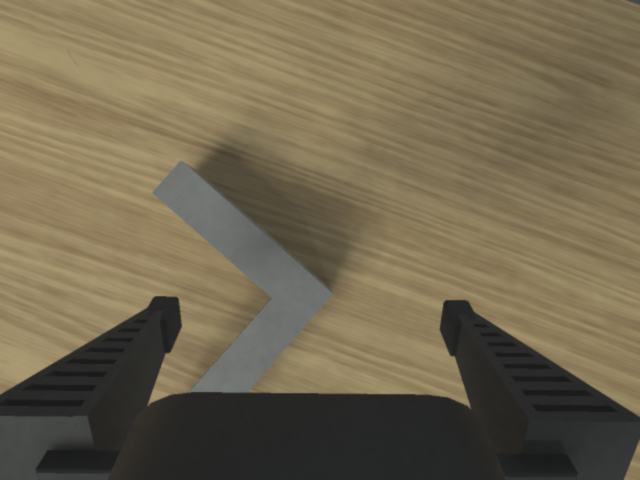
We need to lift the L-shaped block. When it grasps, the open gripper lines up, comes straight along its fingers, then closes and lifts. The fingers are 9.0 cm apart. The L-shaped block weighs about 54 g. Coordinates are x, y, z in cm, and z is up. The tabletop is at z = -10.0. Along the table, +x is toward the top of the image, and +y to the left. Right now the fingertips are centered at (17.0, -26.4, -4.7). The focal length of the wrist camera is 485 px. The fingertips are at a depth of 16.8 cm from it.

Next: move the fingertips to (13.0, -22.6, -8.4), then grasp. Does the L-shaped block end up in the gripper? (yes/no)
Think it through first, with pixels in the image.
Open fingertips: (113, 395) and (328, 397)
Their height above the table: 1.6 cm
Way in: clear.
The fingers overlap it by 1.0 cm from their tips.
Width at the pads: 3.1 cm
Once gripped, the pads press on it head-on.
Weight: about 54 g
Center of mass: (243, 297)
The pads can hold that.
Answer: yes

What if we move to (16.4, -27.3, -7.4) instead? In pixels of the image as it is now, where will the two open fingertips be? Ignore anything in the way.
(219, 316) and (444, 319)
